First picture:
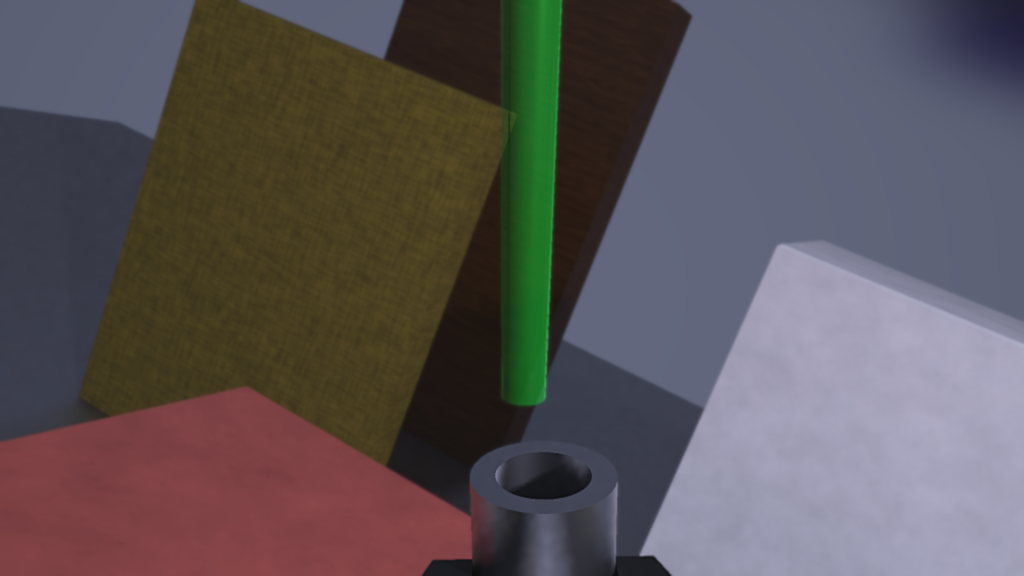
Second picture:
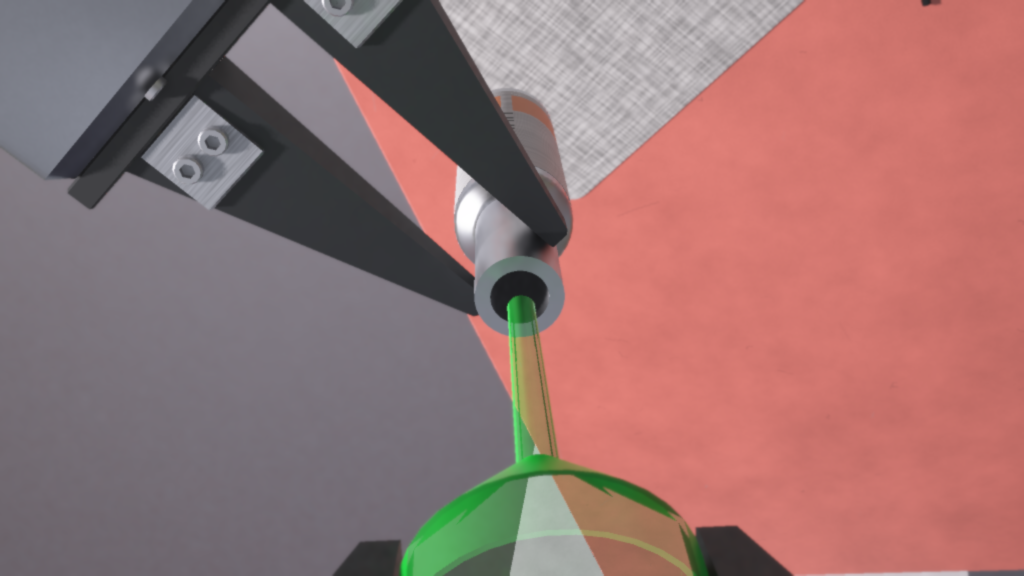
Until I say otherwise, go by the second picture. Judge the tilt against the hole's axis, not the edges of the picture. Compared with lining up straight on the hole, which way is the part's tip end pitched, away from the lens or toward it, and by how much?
Toward the lens, 3°

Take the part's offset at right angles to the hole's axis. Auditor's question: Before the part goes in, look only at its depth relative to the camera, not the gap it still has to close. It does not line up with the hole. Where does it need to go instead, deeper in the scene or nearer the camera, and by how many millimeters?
Deeper in the scene, 3.7 mm

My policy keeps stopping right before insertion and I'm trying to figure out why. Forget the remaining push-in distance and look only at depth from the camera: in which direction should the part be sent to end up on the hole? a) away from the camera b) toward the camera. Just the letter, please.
a

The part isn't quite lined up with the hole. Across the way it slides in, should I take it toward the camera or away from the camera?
away
